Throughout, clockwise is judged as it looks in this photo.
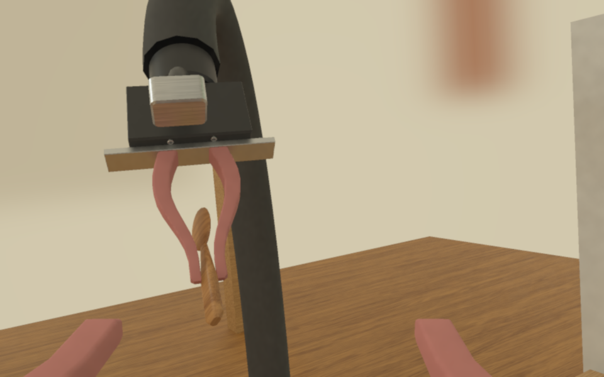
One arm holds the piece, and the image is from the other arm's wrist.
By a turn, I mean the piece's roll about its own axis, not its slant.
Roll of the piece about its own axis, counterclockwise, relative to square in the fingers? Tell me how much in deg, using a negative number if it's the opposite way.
-30
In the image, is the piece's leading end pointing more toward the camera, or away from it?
toward
